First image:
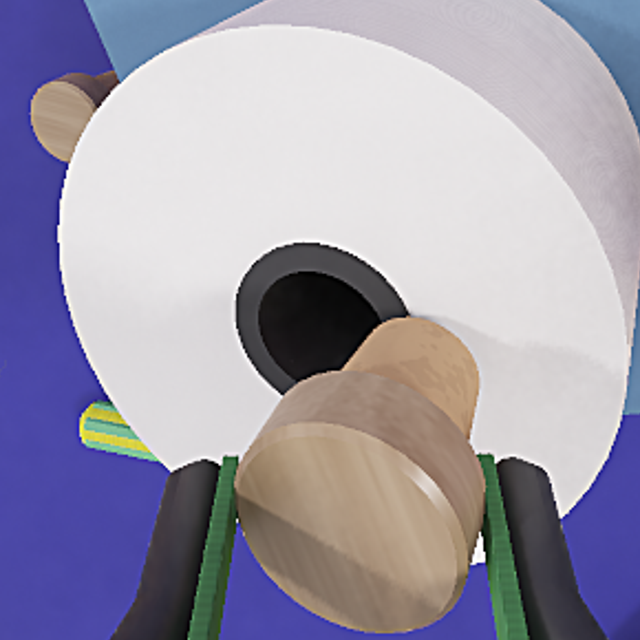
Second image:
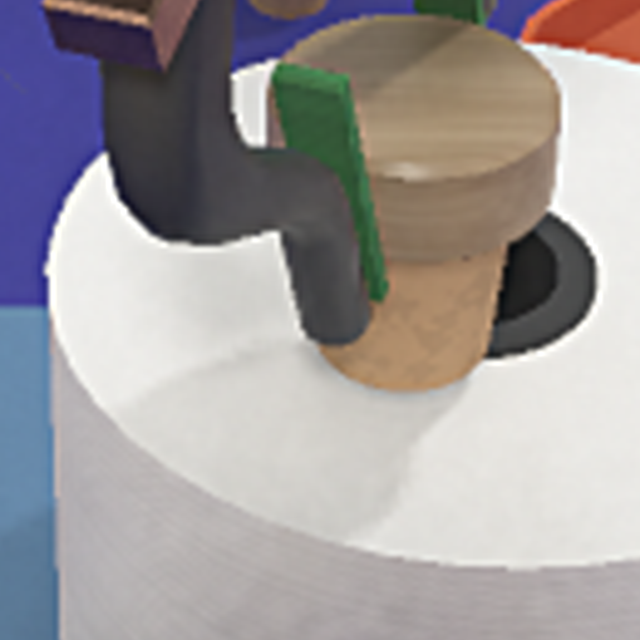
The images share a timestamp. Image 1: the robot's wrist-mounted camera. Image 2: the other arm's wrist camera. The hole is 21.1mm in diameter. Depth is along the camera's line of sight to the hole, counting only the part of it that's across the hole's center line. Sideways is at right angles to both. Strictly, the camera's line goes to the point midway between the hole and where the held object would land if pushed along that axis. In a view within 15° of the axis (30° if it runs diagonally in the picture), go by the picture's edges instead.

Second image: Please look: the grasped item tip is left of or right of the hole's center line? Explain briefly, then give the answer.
Leading end at (401, 336), hole at (460, 265)
Gap along the axis ≈ 1.7 mm
Pushed straight in, it lands at (400, 349)
Its miss has a component of 54.6 px left
Scale that way ≈ 9.59 px/mm
Offset = 54.6 / 9.59 = 5.7 mm
Final answer: Left

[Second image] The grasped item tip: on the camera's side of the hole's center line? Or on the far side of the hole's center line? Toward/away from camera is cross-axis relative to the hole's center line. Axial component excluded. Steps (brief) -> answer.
The second image: leading end at (401, 336), hole at (460, 265)
The first image: leading end at (420, 371), hole at (321, 334)
Let g be the gap along the axis, d the offset away from the second image's camera, and s the offset to the right in the second image
s ≈ -5.7 mm
In the second image it looks -7.7 mm out along the axis: 0.8 g + 0.6 d + 0.01 s = -7.7
In the first image it looks 14.6 mm across the axis (right is positive): -0.7 d - 0.71 s = 14.6
Solving: g = 1.8 mm, d = -15.1 mm
Final answer: Camera's side

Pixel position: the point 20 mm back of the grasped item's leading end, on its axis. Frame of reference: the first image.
(373, 470)

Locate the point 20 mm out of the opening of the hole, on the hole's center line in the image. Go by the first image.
(261, 421)

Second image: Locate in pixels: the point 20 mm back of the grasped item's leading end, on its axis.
(409, 175)

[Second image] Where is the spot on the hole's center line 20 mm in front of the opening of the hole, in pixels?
(470, 109)

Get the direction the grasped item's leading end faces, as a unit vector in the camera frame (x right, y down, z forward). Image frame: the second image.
[0.00, 0.86, 0.52]

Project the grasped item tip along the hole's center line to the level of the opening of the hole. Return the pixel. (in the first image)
(423, 364)
